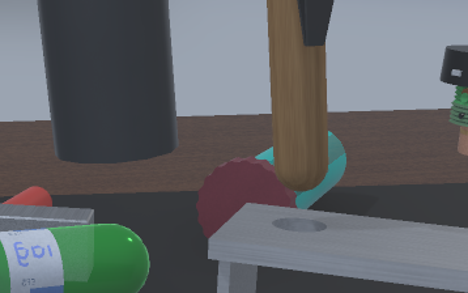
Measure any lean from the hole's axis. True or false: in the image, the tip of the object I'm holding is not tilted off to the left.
True
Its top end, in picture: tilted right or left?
left
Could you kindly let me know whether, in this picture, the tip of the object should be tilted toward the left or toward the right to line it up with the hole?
The tip should be tilted toward the left.
